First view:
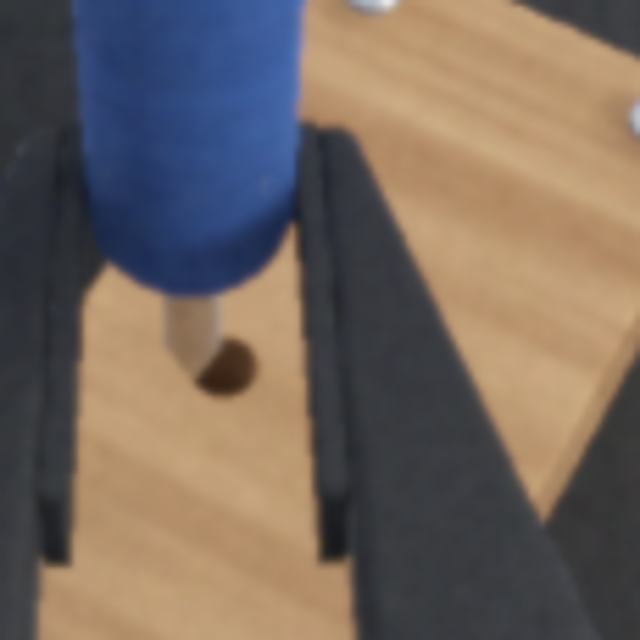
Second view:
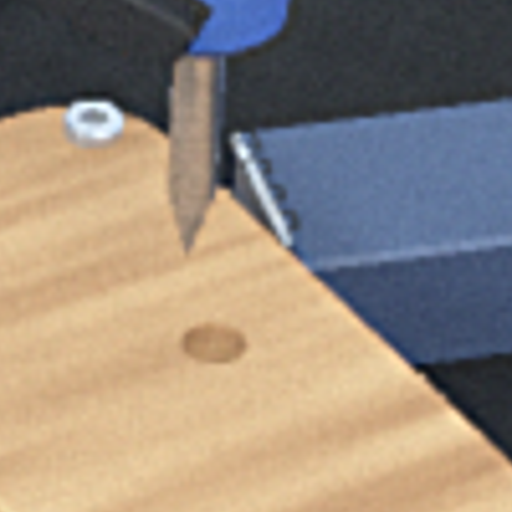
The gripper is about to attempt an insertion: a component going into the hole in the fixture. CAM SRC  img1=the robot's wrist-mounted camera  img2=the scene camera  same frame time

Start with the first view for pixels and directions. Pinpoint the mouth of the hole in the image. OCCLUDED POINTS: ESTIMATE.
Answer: [223, 366]
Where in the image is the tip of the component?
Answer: [192, 376]
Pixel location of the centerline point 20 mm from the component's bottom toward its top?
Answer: [191, 240]
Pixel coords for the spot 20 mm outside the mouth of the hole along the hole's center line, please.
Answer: [225, 236]
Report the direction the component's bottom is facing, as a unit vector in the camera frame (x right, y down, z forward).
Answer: [0.01, 0.59, 0.81]
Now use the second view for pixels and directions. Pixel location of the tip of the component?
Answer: [186, 250]
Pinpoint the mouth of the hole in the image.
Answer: [214, 343]
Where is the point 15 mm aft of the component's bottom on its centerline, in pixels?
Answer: [197, 98]
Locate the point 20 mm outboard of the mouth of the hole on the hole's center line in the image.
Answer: [229, 142]
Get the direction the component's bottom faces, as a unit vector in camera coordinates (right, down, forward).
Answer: [-0.08, 0.83, 0.56]
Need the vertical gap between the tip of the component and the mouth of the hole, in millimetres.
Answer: 6.4
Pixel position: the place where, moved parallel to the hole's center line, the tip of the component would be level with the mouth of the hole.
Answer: [182, 313]
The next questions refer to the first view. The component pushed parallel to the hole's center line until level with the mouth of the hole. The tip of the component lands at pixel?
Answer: [193, 413]
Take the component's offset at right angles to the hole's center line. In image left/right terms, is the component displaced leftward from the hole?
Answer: Yes
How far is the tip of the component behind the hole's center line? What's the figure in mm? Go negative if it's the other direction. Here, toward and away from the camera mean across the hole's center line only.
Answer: -4.0
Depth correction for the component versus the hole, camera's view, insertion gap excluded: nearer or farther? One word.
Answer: farther
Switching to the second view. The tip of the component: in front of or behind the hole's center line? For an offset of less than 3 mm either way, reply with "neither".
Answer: behind
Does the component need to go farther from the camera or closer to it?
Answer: Closer to the camera, by 3.7 mm.
